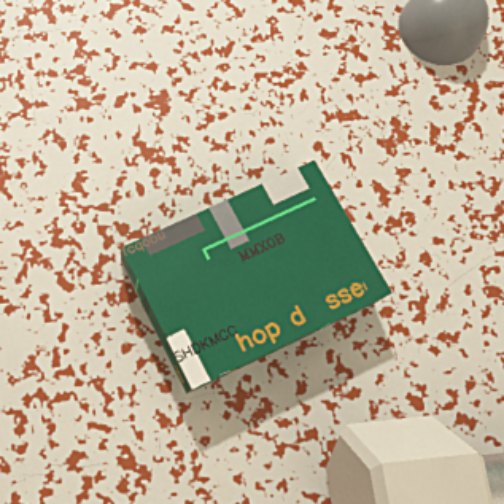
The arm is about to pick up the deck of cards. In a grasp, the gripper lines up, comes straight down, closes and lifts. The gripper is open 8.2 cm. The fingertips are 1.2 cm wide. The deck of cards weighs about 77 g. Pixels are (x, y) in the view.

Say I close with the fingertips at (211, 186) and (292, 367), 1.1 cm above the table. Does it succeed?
Yes.
